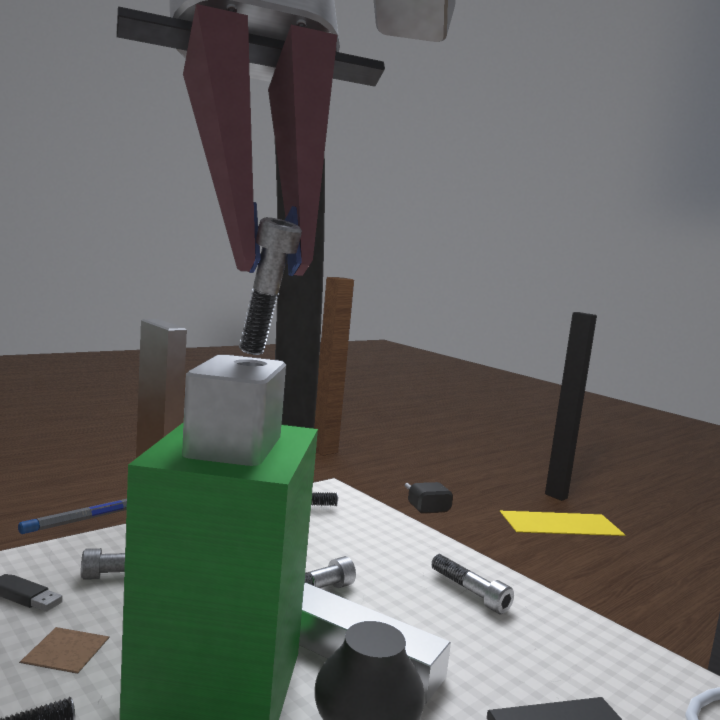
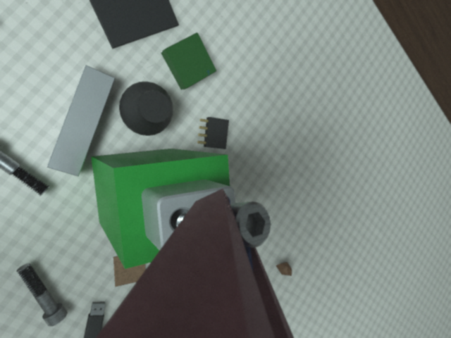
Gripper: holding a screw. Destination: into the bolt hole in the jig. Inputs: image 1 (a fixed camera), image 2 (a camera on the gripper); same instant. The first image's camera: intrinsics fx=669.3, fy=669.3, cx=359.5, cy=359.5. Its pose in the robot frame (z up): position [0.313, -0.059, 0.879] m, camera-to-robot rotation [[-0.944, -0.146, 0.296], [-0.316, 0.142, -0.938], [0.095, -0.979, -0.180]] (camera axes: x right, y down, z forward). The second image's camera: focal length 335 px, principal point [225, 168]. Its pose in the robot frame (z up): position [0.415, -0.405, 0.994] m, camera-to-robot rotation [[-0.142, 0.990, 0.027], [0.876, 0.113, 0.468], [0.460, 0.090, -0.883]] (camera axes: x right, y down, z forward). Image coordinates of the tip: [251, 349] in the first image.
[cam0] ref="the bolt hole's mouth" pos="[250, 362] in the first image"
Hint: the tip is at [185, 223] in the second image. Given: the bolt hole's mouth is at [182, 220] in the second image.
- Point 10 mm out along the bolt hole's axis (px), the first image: [251, 341]
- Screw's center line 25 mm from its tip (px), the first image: [263, 299]
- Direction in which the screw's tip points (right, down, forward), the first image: [-0.27, 0.90, 0.33]
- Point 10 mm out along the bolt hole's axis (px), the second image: [188, 224]
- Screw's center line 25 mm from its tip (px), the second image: [209, 223]
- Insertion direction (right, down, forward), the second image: [-0.46, -0.09, 0.88]
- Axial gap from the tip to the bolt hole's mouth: 6.0 mm
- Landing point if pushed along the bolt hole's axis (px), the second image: [181, 220]
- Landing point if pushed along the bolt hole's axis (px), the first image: [250, 362]
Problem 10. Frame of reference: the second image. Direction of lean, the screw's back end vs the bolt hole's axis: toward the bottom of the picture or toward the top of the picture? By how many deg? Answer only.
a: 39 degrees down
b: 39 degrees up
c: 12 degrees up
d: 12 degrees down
c
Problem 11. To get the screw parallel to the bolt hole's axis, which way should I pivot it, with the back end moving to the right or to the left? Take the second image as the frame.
Left
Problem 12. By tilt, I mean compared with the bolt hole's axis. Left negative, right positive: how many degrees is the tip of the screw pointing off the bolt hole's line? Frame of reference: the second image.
-8°
